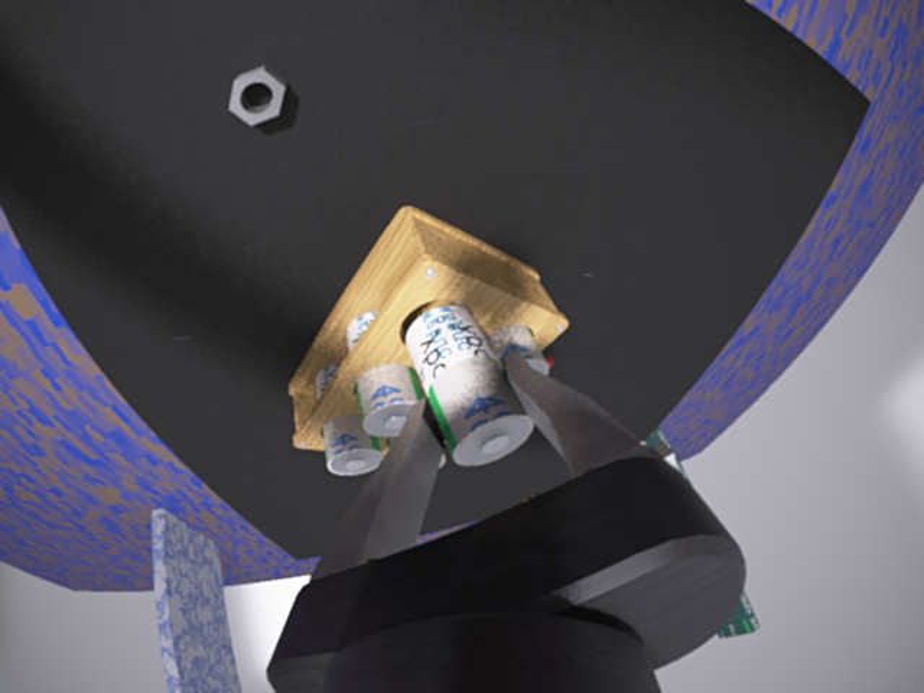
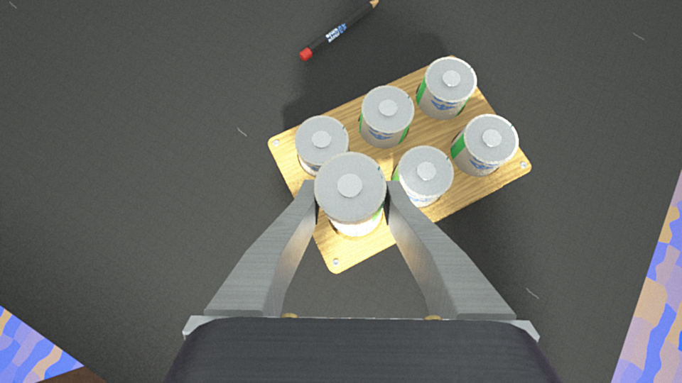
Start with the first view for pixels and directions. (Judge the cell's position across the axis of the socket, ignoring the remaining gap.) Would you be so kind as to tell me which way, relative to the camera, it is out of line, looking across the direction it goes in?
Away from the camera

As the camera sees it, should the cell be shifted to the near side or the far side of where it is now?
the near side

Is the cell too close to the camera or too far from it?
Too far

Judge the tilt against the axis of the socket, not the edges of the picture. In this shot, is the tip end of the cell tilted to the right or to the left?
It's tilted to the left.

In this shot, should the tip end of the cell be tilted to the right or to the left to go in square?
It should be tilted to the right.

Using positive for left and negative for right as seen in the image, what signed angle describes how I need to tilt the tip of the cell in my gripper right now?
-4.4°

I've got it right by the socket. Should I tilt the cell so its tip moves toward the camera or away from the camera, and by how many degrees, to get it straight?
Tip toward the camera, 2.3°
